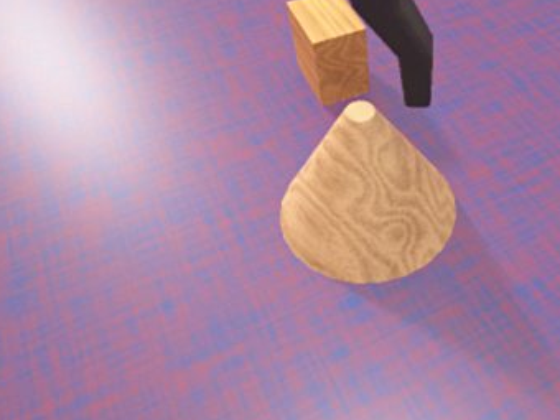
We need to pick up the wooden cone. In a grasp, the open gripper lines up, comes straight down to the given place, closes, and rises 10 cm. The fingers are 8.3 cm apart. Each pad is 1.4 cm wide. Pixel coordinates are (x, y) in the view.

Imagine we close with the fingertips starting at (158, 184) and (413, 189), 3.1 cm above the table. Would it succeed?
No.
